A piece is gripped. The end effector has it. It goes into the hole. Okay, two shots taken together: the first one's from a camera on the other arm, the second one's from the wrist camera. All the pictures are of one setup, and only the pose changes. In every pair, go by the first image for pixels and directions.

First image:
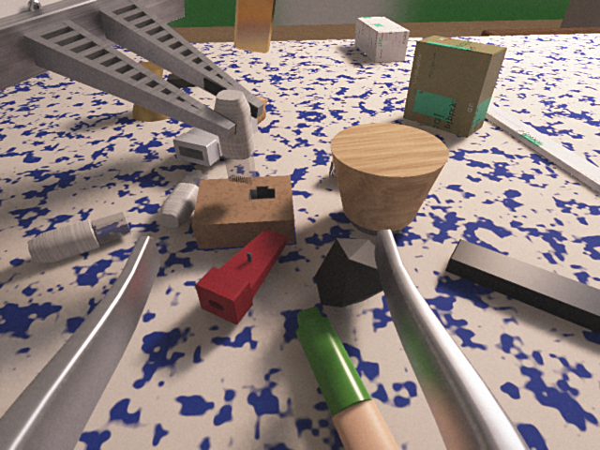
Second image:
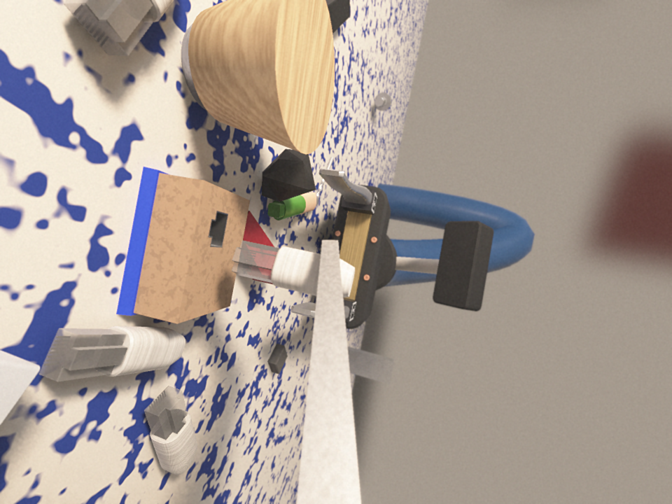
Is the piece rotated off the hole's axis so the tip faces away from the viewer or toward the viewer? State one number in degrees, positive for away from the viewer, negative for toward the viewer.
-0.1
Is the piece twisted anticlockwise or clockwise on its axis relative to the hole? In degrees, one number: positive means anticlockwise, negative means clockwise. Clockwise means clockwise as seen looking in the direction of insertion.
-17.0
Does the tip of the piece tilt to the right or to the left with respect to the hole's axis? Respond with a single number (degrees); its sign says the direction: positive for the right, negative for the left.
0.6
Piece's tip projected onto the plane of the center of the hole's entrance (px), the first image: (244, 194)
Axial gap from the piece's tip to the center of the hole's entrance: 9.9 mm

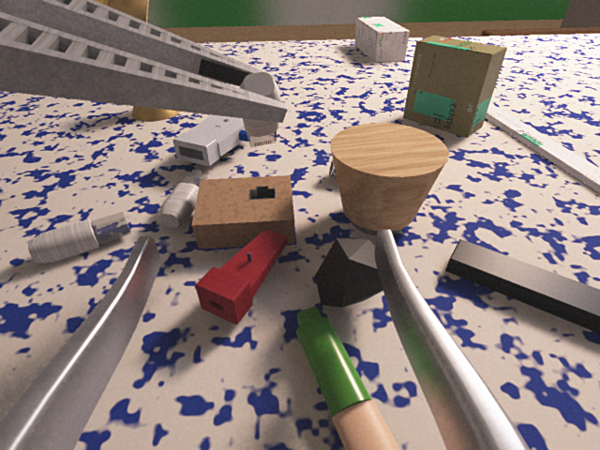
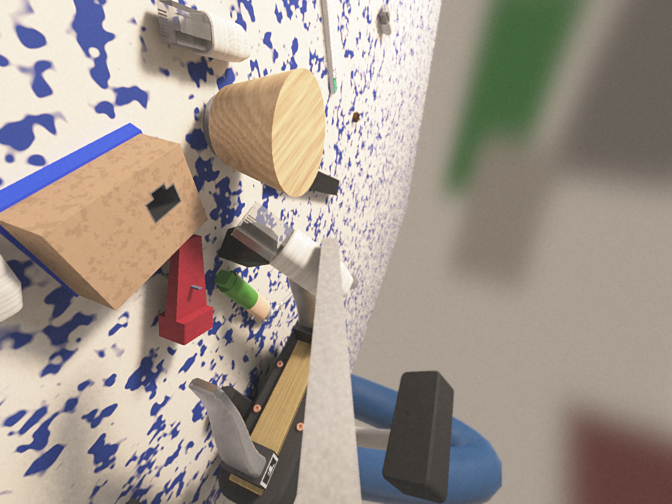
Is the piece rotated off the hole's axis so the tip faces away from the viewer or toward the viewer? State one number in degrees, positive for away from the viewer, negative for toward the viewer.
34.0
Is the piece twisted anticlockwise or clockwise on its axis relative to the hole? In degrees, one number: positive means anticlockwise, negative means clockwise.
10.1
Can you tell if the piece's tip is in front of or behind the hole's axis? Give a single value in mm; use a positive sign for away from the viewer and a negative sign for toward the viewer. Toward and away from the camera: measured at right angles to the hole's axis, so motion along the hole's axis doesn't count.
2.3
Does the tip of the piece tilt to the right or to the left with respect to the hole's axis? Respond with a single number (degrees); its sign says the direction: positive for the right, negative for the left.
-0.7
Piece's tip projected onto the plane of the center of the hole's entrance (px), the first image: (266, 190)
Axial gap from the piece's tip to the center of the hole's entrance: 29.8 mm

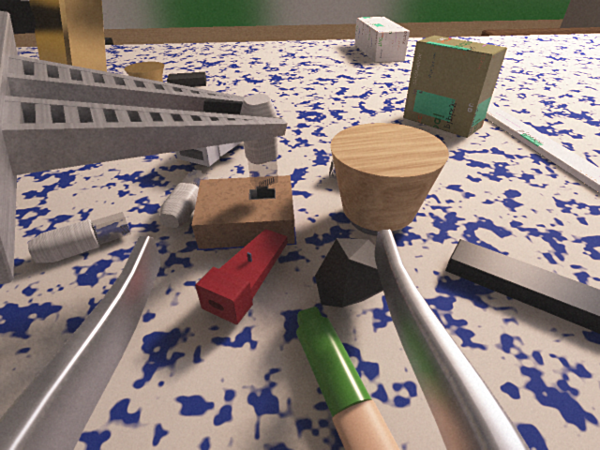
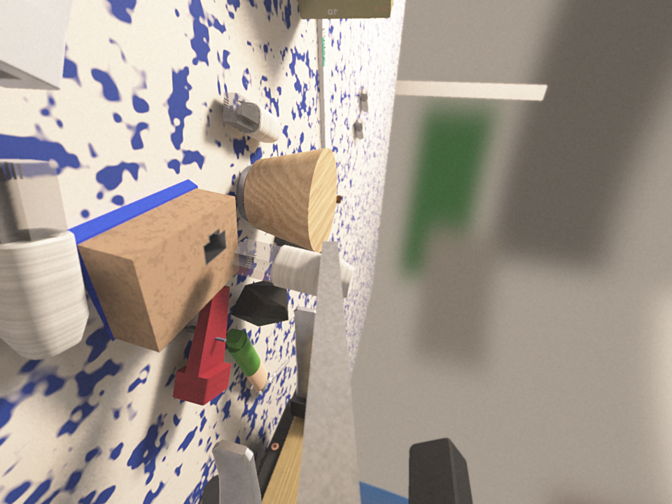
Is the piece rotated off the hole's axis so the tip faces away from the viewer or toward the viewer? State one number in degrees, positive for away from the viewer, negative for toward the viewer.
-0.5
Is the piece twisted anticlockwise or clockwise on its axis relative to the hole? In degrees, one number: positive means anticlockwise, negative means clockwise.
23.4
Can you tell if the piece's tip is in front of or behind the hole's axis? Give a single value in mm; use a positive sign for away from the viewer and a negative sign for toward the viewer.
-2.2
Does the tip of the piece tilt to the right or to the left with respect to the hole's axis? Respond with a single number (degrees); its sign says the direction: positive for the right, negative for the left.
-0.2
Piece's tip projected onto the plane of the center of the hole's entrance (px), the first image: (265, 196)
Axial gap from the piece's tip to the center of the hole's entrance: 8.7 mm

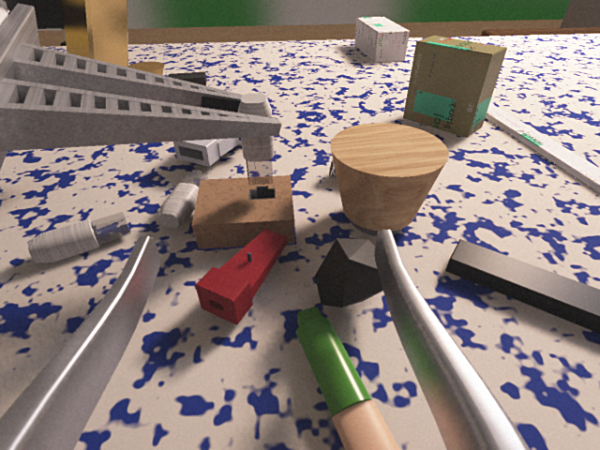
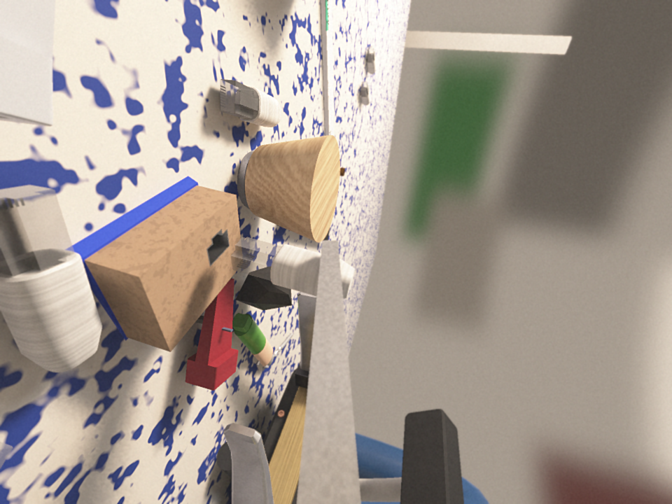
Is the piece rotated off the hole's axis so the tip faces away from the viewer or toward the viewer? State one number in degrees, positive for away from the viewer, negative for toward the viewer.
0.1
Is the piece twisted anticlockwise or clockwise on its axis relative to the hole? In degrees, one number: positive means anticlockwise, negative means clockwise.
0.0
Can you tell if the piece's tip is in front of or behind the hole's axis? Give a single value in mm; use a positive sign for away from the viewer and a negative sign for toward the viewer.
0.1
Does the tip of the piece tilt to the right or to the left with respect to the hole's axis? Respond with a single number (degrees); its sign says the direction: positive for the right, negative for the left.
-0.3
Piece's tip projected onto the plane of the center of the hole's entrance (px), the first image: (262, 193)
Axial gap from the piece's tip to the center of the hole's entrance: 8.2 mm

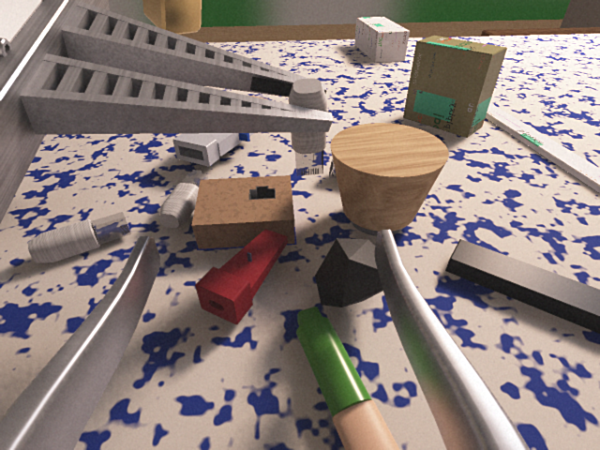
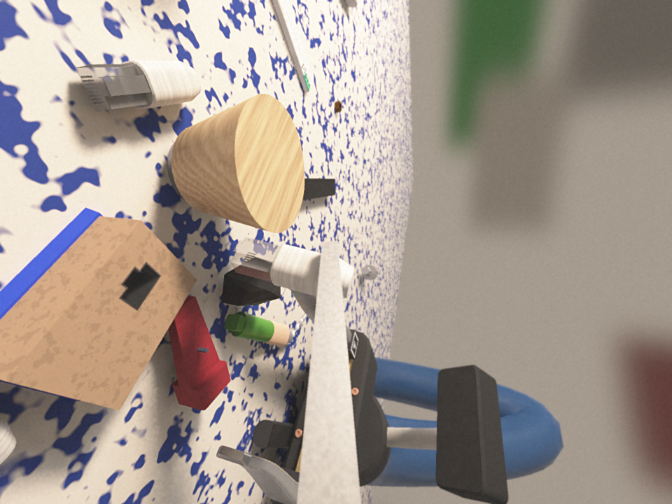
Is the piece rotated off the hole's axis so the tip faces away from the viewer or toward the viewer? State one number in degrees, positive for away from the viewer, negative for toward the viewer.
8.9
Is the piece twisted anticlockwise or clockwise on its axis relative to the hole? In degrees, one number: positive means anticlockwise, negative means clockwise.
0.0
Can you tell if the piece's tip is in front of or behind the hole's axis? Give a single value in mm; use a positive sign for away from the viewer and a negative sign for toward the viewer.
-8.9
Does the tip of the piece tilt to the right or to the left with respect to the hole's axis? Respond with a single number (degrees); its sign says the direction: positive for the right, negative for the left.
2.5
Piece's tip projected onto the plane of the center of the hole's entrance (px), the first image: (308, 204)
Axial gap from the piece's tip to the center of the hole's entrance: 20.1 mm
